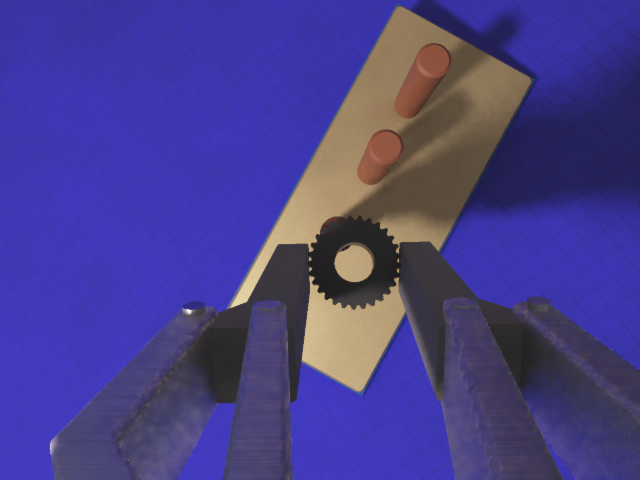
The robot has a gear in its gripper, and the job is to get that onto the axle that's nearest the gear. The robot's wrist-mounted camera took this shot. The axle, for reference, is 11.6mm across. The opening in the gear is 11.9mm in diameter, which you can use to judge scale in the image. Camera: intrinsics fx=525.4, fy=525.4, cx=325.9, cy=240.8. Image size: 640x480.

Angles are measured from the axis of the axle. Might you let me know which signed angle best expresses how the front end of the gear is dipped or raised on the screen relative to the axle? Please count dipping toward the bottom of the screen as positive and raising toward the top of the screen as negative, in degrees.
+6°

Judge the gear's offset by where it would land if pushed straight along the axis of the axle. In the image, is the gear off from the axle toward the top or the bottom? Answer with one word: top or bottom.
bottom

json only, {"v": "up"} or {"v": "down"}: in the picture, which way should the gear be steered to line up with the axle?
{"v": "up"}

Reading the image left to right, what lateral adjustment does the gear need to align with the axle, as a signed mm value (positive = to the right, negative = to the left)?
-4.8 mm
